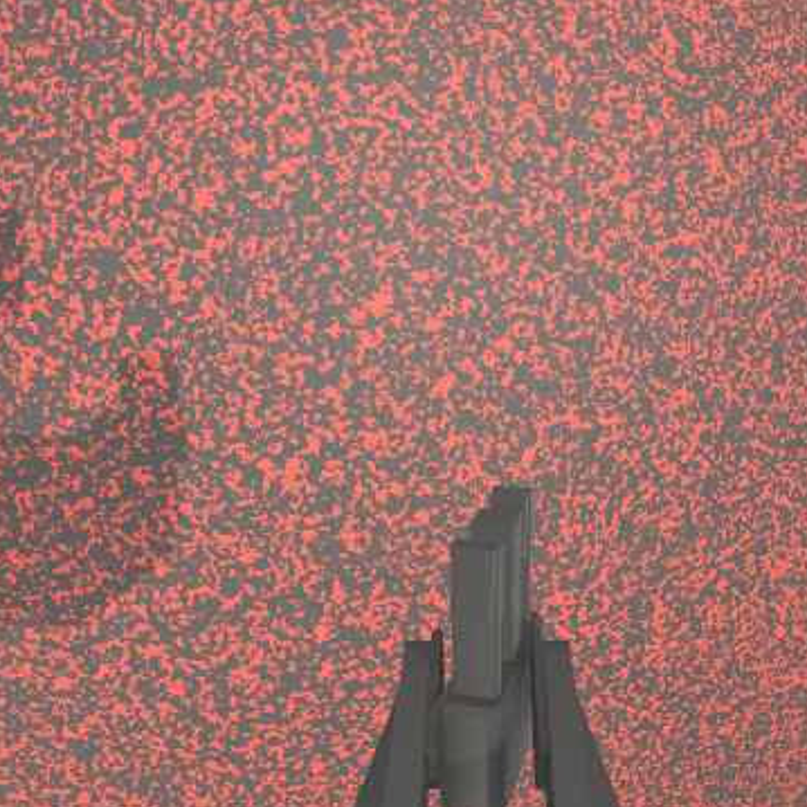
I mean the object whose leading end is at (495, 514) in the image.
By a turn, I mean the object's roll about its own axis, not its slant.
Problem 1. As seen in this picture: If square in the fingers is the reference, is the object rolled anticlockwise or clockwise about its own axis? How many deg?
clockwise, 13°

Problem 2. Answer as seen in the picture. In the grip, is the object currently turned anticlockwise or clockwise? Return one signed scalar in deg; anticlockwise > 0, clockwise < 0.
-13

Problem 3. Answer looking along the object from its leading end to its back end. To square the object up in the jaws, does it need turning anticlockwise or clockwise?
anticlockwise

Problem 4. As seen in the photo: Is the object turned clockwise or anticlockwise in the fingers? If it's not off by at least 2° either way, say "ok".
clockwise
